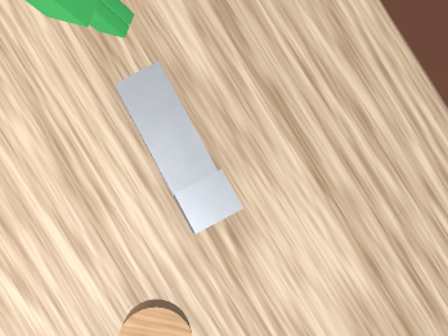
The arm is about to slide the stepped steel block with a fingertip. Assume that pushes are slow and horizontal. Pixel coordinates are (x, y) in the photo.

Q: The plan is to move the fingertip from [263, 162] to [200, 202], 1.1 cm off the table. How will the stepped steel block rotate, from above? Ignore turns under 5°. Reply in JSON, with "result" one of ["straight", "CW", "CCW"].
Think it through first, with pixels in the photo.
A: In the photo, it goes mostly left.
The center of mass is at [186, 166].
The push's line passes below the center of mass.
Pushing left, below the center of mass, turns it clockwise.
Answer: {"result": "CW"}
